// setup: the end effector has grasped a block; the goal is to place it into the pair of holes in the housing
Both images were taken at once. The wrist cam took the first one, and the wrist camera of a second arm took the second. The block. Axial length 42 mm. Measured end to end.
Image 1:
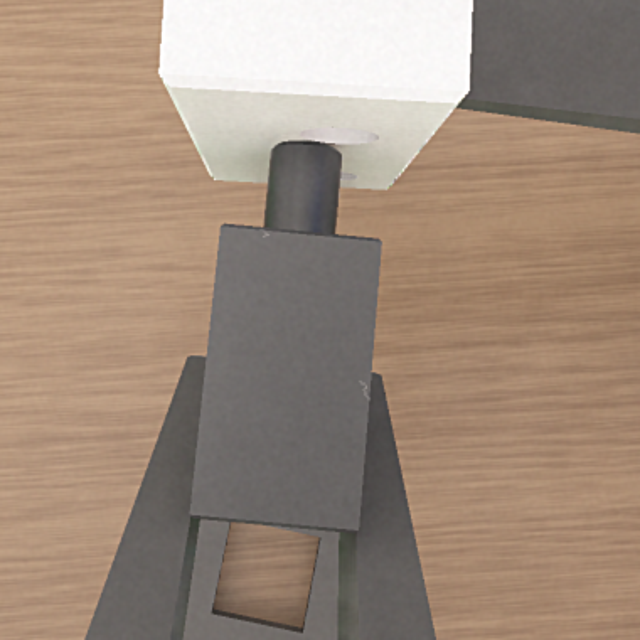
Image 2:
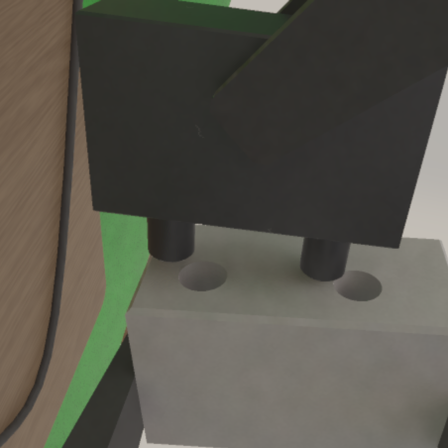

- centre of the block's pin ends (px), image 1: (302, 175)
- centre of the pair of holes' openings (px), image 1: (332, 158)
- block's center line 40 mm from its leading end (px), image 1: (273, 479)
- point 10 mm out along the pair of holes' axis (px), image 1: (328, 236)
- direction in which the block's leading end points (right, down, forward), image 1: [0.09, -0.98, 0.14]
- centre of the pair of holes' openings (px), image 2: (280, 280)
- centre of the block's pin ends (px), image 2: (246, 260)
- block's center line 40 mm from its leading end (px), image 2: (267, 36)
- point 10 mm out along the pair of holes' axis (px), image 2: (282, 235)
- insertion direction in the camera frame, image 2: [-0.04, 0.82, 0.57]
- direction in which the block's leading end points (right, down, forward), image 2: [-0.11, 0.83, 0.54]
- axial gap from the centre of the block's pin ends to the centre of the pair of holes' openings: 1 mm
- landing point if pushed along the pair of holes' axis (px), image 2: (246, 266)
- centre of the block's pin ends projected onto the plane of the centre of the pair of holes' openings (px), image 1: (302, 165)

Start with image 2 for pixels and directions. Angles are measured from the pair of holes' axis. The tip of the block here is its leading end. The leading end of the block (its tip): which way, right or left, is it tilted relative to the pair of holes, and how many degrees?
Left, 4°

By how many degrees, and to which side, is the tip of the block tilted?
4° to the left

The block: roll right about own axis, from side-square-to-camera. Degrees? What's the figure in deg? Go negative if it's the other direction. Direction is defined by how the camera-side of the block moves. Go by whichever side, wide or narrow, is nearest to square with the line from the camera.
-3

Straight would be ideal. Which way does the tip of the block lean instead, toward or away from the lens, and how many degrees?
Toward the lens, 2°

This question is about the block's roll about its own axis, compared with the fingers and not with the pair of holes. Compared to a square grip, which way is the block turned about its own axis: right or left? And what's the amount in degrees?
0°

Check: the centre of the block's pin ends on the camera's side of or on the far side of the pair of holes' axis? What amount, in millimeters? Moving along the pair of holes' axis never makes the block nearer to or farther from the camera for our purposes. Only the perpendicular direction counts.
far side, 4 mm

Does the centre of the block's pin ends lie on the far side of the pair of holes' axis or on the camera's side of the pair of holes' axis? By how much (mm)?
far side, 4 mm

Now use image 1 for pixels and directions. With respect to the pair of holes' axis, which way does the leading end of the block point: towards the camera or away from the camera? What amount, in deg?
away, 4°
